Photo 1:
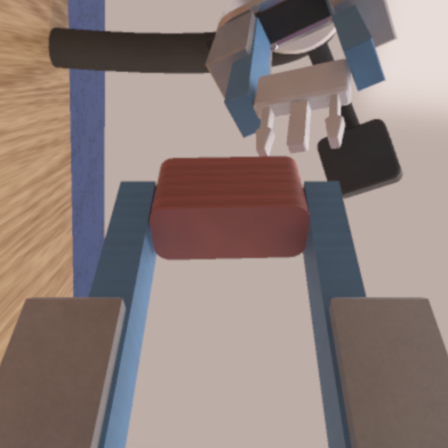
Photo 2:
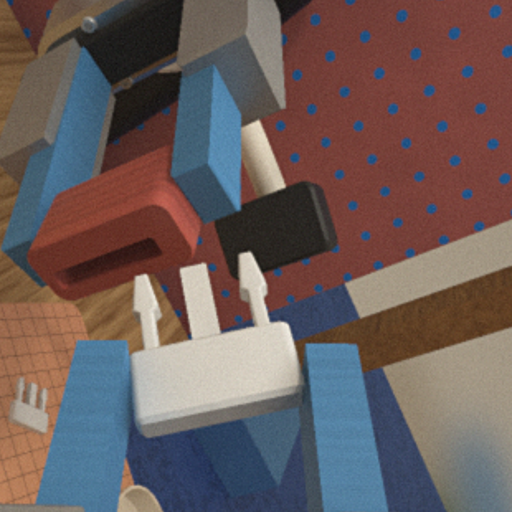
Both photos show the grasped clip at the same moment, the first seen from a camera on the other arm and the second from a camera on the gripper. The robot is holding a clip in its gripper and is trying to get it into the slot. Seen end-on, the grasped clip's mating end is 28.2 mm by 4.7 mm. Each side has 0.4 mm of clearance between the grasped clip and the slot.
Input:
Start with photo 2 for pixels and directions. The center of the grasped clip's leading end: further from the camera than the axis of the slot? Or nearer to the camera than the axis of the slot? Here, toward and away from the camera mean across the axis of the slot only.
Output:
Nearer

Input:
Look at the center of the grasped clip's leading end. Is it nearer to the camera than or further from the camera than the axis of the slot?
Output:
Nearer

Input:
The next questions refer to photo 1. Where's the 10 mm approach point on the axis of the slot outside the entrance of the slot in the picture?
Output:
(222, 157)

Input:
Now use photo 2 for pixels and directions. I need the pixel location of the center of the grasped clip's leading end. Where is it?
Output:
(193, 271)

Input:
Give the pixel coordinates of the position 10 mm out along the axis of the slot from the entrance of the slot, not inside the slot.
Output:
(95, 293)

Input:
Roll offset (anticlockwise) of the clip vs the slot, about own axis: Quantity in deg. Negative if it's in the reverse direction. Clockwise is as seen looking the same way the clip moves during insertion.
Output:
-20

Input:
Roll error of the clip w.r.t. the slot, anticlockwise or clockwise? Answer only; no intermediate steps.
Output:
Clockwise

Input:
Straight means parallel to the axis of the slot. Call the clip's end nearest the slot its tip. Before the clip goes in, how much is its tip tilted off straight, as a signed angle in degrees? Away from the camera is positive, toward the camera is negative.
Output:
-5°

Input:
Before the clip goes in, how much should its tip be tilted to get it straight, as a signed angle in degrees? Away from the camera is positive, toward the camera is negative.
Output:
+5°

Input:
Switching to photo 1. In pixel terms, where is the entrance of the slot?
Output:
(222, 176)

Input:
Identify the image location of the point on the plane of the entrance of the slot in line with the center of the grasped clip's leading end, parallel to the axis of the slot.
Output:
(301, 163)

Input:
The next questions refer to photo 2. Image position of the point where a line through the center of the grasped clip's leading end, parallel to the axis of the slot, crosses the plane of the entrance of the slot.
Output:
(199, 247)

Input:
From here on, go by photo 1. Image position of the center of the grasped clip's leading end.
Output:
(297, 148)

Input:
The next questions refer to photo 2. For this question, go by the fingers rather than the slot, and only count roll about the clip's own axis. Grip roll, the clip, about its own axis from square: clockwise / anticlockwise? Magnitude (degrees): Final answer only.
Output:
7 deg anticlockwise

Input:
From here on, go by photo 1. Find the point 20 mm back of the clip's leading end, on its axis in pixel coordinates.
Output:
(301, 104)

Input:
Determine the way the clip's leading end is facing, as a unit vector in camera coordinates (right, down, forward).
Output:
[-0.14, 0.79, -0.59]

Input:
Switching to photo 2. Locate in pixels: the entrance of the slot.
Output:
(105, 264)

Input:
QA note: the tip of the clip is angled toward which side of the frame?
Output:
Left

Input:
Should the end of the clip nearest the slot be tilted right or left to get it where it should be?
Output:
right

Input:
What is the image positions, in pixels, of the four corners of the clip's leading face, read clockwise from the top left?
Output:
(133, 276), (251, 251), (252, 265), (138, 290)
